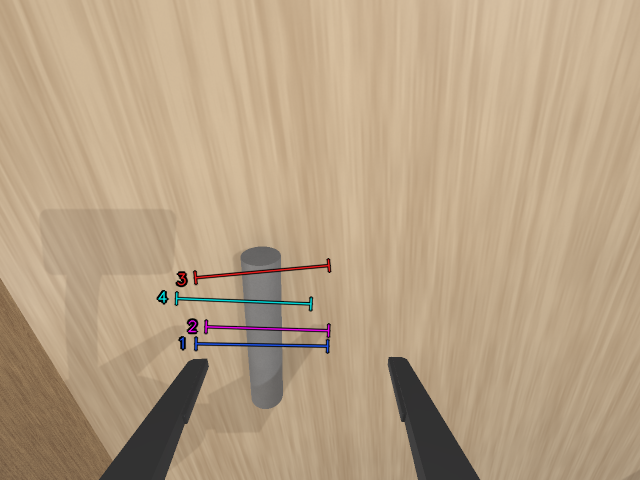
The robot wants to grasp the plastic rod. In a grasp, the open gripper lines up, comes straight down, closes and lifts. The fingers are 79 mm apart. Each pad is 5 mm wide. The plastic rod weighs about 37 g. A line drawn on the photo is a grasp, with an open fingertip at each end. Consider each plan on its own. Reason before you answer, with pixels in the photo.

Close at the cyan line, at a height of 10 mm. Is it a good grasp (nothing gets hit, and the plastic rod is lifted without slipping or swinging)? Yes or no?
Open fingertips: (176, 298) and (310, 303)
Way in: clear.
The fingers overlap it by 12 mm from their tips.
Width at the pads: 21 mm
Once gripped, the pads press on it about 5° from head-on.
Weight: about 37 g
Center of mass: (264, 333), 24 mm horizontally from the middle of where it's gripped
The pads can hold that.
Answer: Yes

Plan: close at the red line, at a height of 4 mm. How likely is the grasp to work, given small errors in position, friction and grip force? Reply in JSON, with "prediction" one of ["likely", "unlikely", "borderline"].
Open fingertips: (195, 277) and (328, 265)
Way in: clear.
The fingers overlap it by 17 mm from their tips.
Width at the pads: 22 mm
Once gripped, the pads press on it about 5° from head-on.
Weight: about 37 g
Center of mass: (264, 333), 41 mm horizontally from the middle of where it's gripped
The pads can hold that.
Answer: {"prediction": "likely"}

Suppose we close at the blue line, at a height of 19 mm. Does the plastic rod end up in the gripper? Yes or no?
Open fingertips: (196, 343) and (327, 346)
Way in: clear.
The fingers overlap it by 3 mm from their tips.
They meet a corner or a slope.
That's too steep for friction to hold.
Answer: No
